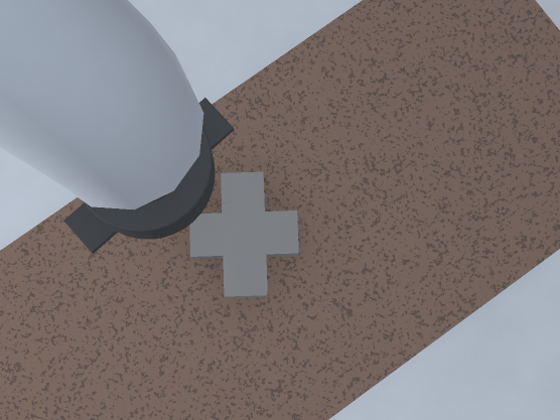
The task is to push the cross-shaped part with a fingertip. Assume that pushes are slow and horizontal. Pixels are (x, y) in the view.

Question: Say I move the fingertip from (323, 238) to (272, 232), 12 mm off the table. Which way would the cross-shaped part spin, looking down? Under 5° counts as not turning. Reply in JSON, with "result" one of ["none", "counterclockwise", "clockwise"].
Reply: {"result": "none"}
